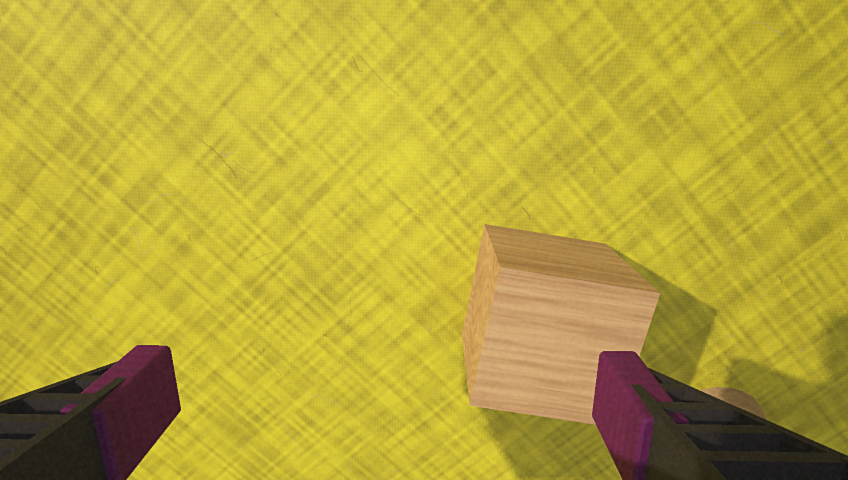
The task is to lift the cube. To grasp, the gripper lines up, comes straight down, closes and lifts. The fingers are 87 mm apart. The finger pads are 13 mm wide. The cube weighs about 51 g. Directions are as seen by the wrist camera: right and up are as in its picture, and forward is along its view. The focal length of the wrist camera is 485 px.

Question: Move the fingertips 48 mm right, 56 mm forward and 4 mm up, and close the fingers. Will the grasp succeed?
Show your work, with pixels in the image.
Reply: Open fingertips: [411, 316] and [681, 319]
Their height above the table: 22 mm
Way in: clear.
The fingers overlap it by 22 mm from their tips.
Width at the pads: 45 mm
Once gripped, the pads press on it about 10° from head-on.
Weight: about 51 g
Center of mass: [544, 316], 1 mm horizontally from the middle of where it's gripped
The pads can hold that.
Answer: Yes

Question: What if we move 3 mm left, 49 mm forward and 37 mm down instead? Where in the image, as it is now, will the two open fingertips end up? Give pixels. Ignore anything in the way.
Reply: [248, 452] and [529, 457]

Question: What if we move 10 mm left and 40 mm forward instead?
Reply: [213, 339] and [512, 343]

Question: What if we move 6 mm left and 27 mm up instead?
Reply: [147, 248] and [564, 251]
